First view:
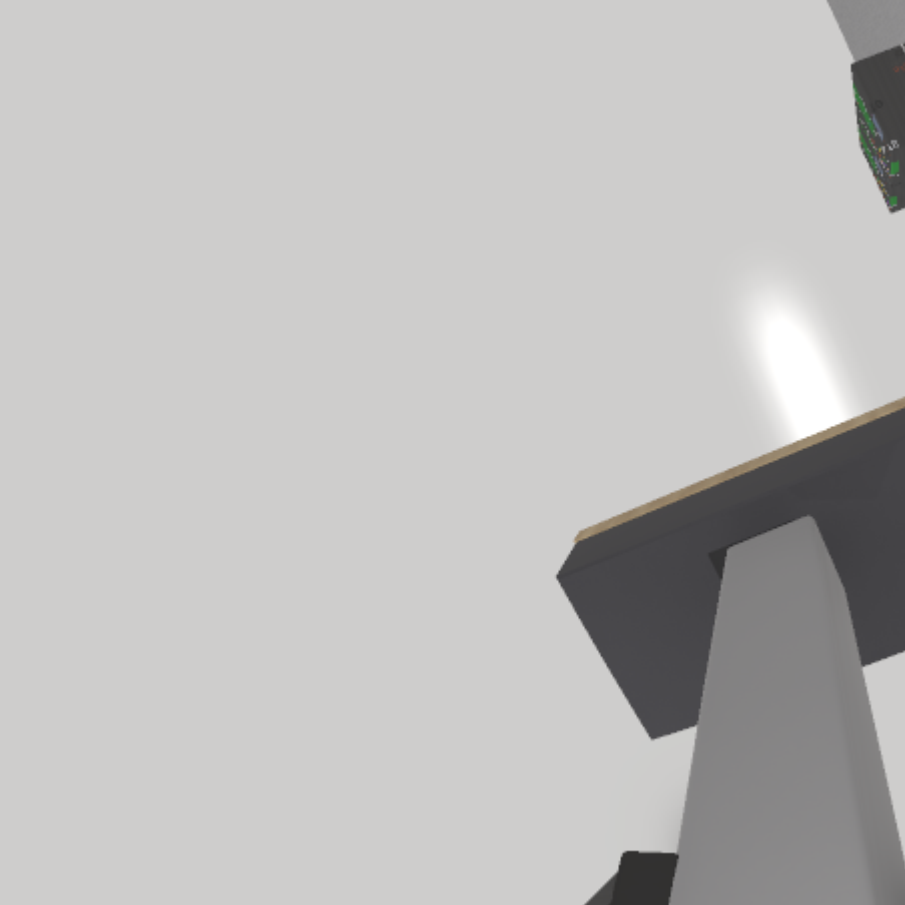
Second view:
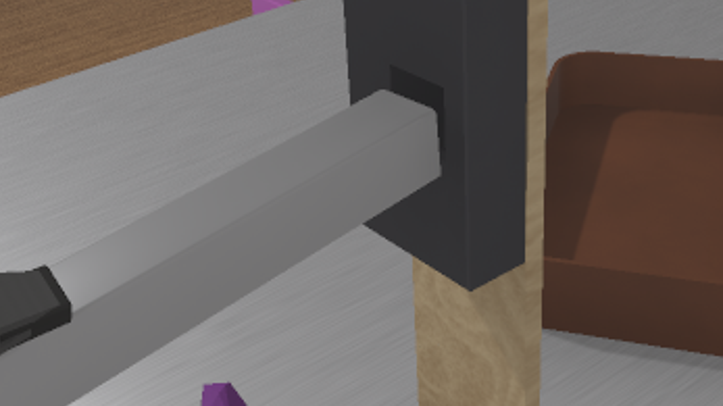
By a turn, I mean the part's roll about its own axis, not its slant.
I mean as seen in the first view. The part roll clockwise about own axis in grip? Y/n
no
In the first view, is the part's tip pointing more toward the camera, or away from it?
away
